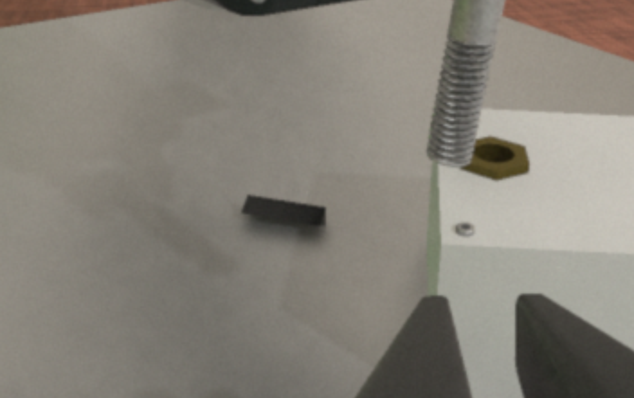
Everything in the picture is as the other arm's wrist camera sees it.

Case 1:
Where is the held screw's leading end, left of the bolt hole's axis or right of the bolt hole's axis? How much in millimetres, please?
Left, 11 mm
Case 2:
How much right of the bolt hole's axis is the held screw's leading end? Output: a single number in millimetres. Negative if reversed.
-11
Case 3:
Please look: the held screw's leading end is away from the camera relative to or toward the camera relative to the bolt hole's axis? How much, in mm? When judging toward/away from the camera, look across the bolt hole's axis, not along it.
Toward, 40 mm
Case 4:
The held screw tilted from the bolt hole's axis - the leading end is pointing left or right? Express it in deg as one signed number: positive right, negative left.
-6
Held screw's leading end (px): (448, 156)
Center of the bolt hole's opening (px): (494, 152)
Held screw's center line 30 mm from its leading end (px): (475, 20)
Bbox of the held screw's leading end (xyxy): [425, 145, 470, 167]
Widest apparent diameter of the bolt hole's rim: 42 px
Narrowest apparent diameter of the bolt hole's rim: 19 px
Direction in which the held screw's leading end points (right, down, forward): [-0.15, 0.90, 0.41]
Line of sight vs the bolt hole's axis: 63°
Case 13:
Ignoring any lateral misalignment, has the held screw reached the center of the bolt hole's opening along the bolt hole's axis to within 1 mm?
No
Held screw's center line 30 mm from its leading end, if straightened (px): (459, 18)
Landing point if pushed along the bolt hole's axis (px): (442, 230)
